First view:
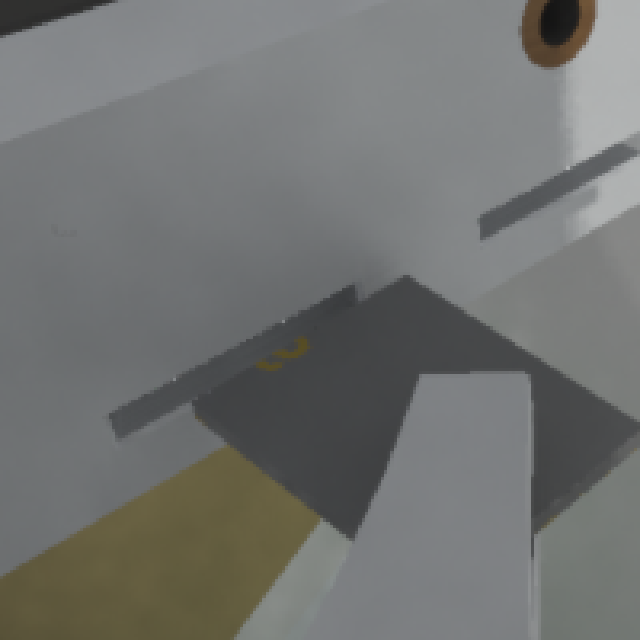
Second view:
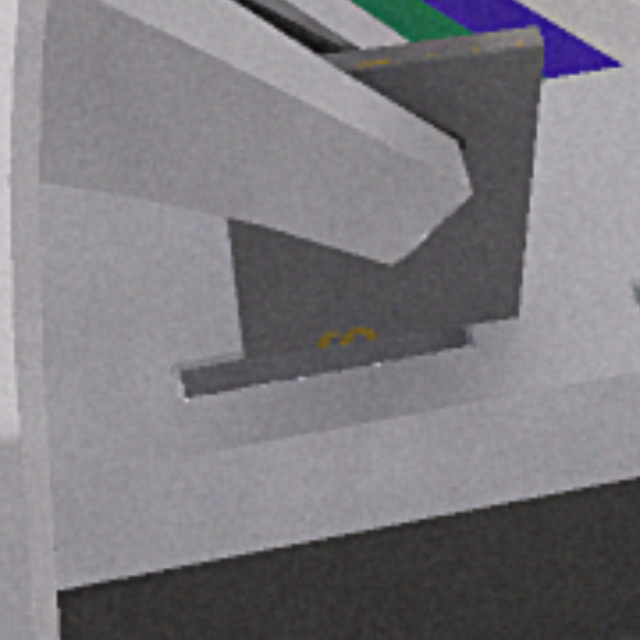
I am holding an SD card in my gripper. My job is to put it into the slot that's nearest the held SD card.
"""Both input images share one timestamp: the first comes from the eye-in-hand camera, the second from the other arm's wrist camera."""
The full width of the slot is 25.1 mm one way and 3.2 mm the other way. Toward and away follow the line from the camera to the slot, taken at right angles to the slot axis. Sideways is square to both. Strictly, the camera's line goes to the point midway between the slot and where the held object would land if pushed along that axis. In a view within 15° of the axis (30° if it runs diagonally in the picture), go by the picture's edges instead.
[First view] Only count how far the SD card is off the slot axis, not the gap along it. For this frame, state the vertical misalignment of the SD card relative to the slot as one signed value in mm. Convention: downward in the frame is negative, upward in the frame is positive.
+5 mm
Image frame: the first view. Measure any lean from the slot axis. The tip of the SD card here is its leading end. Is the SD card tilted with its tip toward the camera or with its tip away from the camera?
It's tilted 4° with its tip toward the camera.
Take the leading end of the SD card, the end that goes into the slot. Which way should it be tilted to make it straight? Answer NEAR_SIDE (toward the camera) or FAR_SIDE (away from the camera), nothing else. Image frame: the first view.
FAR_SIDE
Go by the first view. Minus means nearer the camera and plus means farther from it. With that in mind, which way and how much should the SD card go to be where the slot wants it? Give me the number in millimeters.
-2 mm
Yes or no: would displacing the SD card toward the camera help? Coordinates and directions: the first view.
Yes
